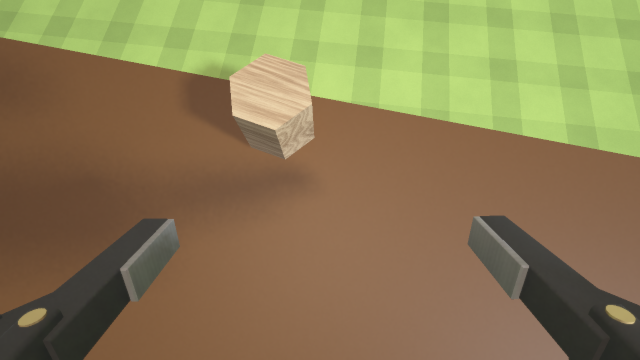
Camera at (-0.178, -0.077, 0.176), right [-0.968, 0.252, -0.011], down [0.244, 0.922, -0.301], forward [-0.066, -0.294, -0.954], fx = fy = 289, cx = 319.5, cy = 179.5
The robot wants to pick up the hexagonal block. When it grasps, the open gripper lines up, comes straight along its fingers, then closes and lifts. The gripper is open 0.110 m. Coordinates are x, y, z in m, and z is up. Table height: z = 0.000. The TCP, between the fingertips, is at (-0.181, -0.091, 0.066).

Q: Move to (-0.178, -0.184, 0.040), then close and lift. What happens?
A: It's held firmly, and lifts cleanly.

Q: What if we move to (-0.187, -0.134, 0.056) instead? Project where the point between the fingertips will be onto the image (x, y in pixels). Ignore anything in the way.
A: (310, 137)

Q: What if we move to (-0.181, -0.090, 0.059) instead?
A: (323, 234)

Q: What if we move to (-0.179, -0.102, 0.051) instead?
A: (311, 211)

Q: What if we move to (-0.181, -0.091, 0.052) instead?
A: (323, 235)

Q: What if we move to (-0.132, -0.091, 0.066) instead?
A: (193, 265)

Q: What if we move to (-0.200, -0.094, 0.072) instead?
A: (370, 207)

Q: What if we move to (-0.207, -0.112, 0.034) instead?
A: (360, 185)
